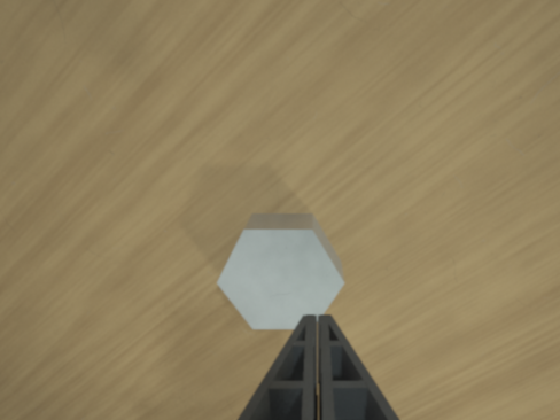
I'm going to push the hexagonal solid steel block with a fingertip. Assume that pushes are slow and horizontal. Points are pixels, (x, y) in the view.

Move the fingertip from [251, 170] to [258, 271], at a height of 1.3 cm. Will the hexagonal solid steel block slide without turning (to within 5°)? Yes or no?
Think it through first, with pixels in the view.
In the view, it goes mostly down.
The center of mass is at [282, 271].
The push's line passes left of the center of mass.
Pushing down, left of the center of mass, turns it counterclockwise.
Answer: No
